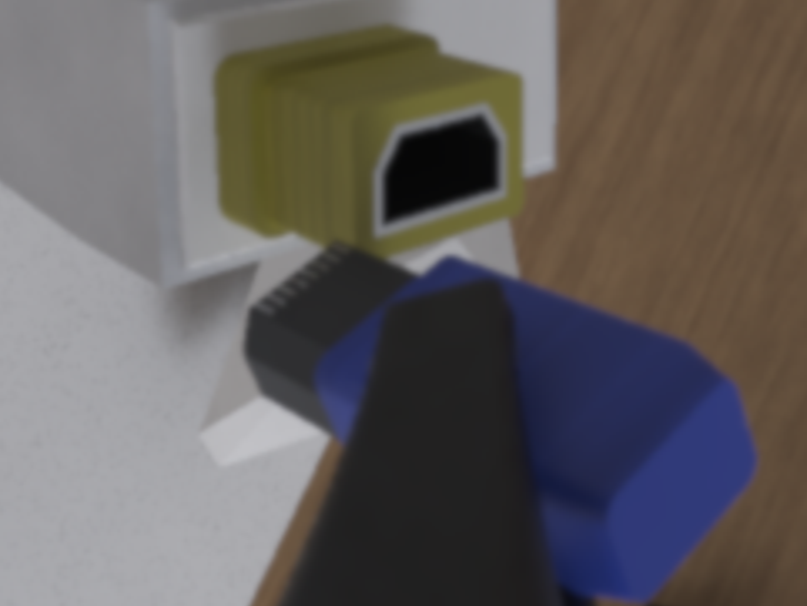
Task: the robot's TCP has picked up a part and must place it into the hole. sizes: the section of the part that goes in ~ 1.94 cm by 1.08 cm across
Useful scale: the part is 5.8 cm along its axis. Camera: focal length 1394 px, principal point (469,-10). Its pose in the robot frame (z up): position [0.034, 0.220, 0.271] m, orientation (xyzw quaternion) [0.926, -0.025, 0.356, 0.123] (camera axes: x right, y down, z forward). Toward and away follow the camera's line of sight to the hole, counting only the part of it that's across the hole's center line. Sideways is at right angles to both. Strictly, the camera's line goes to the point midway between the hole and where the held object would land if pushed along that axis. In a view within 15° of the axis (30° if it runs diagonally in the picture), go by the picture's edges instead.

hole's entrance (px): (442,165)
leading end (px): (307,308)
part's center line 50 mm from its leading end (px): (621,458)
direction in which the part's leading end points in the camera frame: [-0.66, -0.10, 0.74]
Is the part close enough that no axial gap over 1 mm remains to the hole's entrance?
yes
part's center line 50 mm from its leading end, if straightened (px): (623,476)
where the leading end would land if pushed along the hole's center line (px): (305,307)
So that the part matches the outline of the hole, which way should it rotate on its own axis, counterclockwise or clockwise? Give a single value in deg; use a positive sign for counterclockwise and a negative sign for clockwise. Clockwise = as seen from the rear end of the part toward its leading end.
-21
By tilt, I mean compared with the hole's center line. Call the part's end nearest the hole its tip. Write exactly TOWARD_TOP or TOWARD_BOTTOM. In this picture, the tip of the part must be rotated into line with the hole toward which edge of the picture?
TOWARD_TOP
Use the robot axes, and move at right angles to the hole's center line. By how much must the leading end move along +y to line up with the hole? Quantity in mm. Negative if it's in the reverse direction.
12.7
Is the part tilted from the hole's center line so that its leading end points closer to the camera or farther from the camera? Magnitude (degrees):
farther, 1°
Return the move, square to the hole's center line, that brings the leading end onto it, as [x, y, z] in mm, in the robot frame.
[21.6, 12.7, -0.9]
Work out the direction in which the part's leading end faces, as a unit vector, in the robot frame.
[0.01, -0.11, -0.99]
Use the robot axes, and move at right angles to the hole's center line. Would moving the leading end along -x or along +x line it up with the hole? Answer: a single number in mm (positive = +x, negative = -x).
21.6
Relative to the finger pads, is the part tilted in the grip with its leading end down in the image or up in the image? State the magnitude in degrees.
0°
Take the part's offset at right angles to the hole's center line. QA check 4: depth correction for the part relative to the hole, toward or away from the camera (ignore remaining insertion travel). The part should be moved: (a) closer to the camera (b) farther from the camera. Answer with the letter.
b
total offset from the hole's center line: 25.1 mm
